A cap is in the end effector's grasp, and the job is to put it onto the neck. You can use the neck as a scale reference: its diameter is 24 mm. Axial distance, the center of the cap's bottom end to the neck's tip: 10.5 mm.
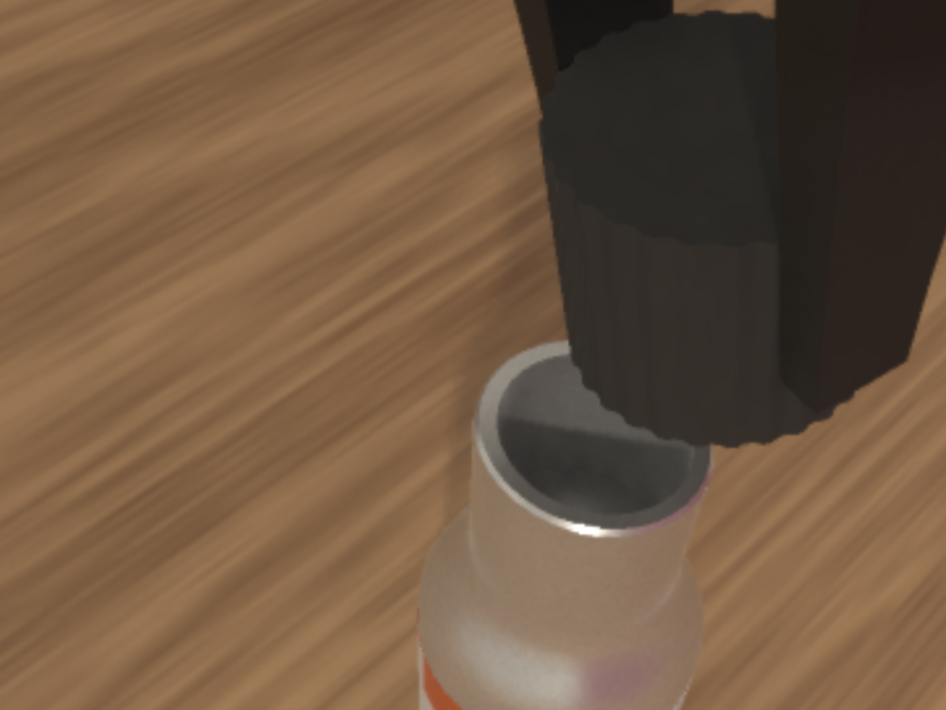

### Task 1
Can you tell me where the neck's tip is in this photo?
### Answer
(597, 432)

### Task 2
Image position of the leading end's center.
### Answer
(722, 331)

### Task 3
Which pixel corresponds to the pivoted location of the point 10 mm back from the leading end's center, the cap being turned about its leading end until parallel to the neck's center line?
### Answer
(748, 241)

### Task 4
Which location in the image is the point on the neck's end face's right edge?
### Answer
(709, 465)

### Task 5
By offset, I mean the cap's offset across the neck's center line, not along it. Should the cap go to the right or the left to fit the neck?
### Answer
It should go to the left.

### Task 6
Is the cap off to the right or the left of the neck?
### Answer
It's off to the right.

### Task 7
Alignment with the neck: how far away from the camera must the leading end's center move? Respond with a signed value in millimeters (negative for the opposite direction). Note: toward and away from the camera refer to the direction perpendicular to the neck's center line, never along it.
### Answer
-6.4

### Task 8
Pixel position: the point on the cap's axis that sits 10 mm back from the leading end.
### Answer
(722, 234)

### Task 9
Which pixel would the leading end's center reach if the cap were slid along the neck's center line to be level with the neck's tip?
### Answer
(698, 411)

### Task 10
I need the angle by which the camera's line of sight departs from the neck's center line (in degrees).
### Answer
42

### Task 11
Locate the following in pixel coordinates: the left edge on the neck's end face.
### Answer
(482, 397)

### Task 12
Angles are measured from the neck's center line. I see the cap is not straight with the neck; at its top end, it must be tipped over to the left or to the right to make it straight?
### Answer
It must be tipped to the right.

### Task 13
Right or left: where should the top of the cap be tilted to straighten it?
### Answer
right

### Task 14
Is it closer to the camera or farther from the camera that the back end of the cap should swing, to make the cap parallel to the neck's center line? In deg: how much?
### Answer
1° closer
